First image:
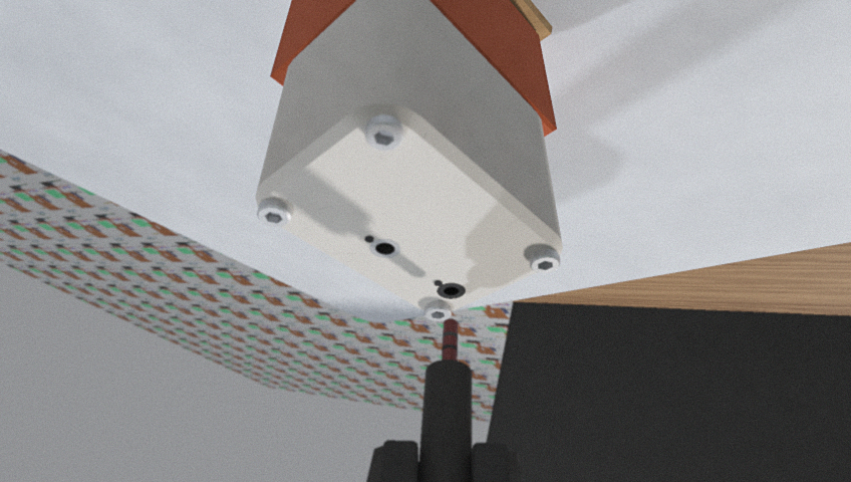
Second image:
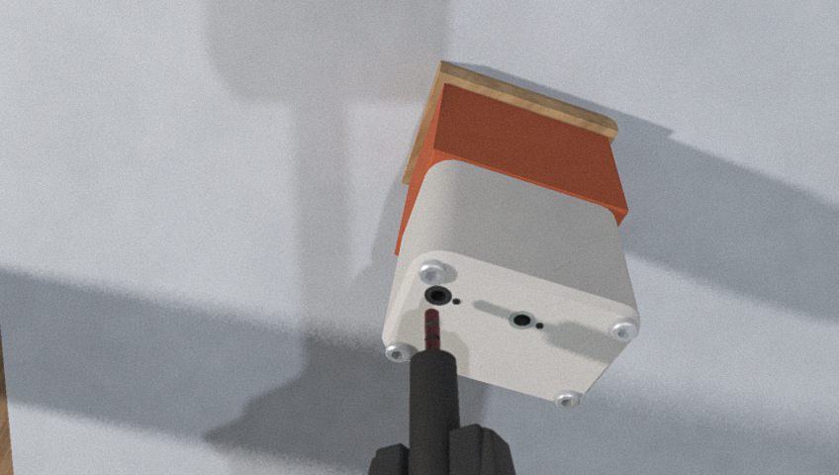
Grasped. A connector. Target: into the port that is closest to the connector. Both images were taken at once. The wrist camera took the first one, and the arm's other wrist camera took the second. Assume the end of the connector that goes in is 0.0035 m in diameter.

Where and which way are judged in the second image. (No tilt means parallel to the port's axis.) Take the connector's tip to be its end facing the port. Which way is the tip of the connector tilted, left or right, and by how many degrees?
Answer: Left, 7 degrees
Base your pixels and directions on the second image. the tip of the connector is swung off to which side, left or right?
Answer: left
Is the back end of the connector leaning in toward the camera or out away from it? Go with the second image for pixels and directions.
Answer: away
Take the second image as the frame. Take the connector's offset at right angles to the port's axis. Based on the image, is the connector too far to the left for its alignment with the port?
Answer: Yes
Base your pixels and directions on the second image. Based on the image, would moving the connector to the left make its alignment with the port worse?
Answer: Yes
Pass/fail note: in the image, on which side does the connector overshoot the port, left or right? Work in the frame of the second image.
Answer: Left
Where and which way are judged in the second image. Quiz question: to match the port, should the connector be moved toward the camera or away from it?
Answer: Away from it
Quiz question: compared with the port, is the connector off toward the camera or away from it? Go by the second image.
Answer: Toward it
